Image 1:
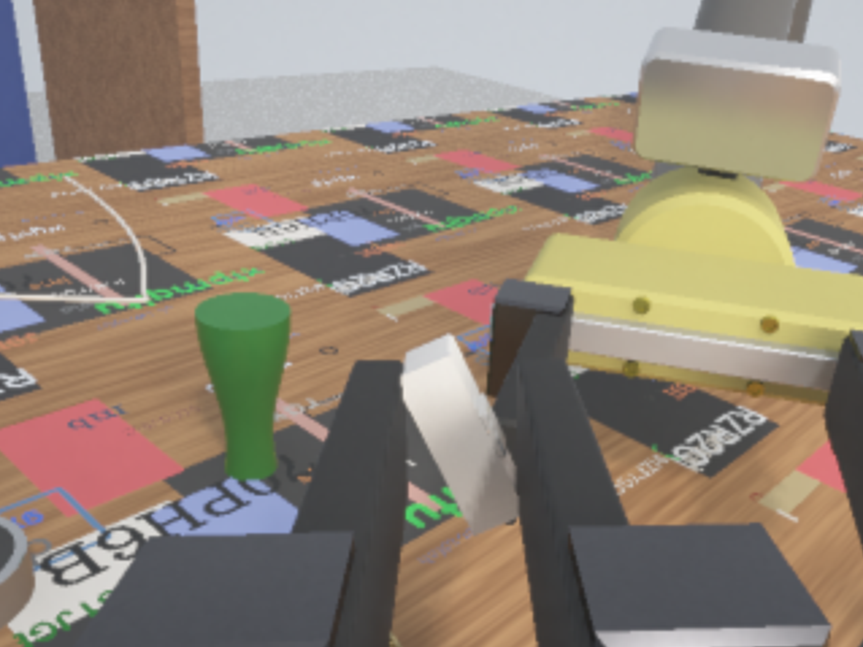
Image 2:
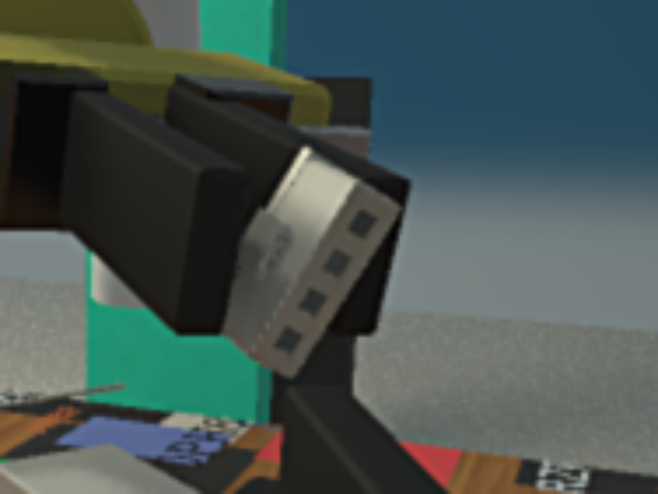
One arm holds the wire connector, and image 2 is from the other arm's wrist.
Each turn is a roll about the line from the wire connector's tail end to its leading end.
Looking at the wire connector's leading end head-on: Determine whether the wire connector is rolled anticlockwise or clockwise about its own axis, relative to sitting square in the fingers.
Clockwise

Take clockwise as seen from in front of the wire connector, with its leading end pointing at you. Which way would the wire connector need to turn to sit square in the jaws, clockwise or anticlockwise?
Anticlockwise
